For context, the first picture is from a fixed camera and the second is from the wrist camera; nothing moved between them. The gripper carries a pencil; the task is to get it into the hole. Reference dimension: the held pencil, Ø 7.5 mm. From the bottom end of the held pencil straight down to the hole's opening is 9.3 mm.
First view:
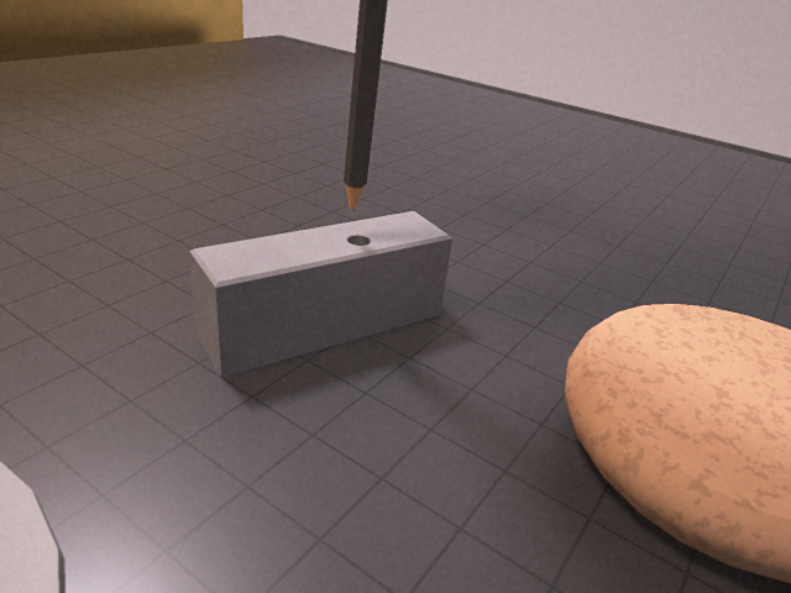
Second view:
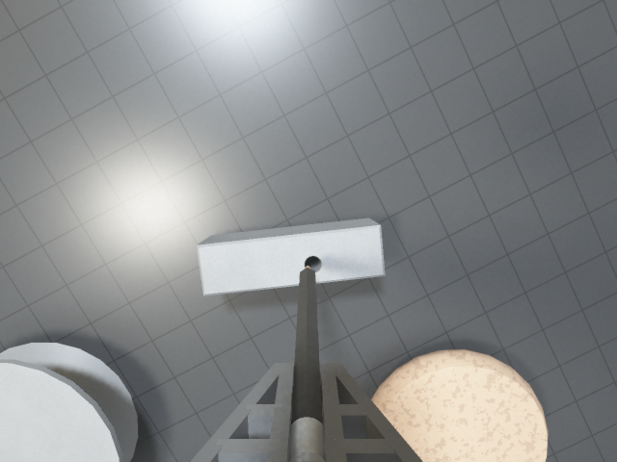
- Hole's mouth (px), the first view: (359, 239)
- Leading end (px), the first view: (351, 214)
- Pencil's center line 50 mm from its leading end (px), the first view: (367, 62)
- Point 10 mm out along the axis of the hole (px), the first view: (360, 213)
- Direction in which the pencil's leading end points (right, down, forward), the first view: [-0.13, 0.78, 0.61]
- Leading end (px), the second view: (307, 266)
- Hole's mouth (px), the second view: (313, 264)
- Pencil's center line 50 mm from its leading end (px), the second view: (307, 317)
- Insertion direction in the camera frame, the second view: [-0.02, -0.13, 0.99]
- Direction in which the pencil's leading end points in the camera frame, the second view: [0.00, -0.25, 0.97]
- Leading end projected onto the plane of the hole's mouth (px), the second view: (307, 262)
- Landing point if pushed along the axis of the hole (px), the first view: (350, 239)
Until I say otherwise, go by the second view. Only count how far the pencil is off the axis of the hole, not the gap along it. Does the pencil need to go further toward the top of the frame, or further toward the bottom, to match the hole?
Further toward the bottom
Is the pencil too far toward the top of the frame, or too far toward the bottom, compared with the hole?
Too far toward the top
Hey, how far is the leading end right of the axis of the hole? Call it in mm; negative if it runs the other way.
-2.7
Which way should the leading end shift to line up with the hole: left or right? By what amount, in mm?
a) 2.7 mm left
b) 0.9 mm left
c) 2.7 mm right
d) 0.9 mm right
c
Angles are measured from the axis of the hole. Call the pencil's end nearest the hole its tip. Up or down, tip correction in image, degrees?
Down 7°
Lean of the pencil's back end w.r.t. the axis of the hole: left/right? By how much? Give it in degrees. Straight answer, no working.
Left, 1°
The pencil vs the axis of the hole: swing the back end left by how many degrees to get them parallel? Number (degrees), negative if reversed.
-1
